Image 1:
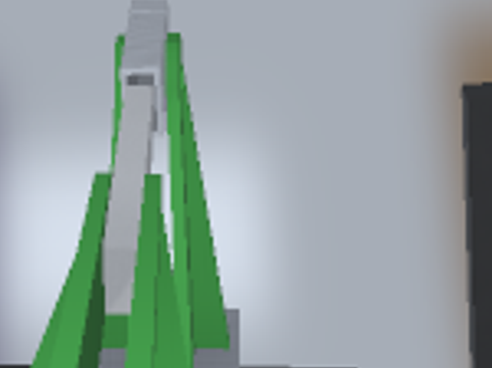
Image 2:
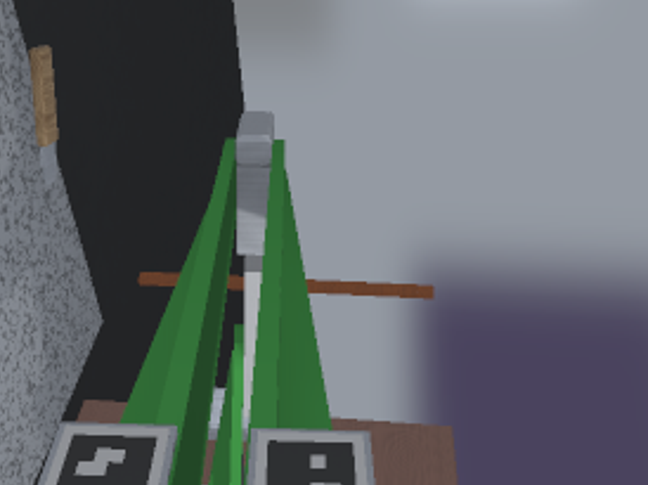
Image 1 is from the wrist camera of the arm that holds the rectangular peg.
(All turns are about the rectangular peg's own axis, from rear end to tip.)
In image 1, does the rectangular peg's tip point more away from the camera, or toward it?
away

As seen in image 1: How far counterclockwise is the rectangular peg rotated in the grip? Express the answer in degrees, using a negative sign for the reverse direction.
0
